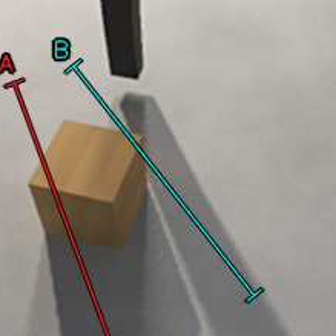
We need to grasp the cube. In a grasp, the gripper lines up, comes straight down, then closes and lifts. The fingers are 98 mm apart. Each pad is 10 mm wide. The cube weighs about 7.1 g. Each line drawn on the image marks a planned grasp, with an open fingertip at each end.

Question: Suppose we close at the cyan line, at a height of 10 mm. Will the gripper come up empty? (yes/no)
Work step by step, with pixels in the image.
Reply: Open fingertips: (73, 66) and (254, 295)
Way in: clear.
The fingers overlap it by 13 mm from their tips.
They only catch its edge, so the first finger pushes it aside.
Answer: yes
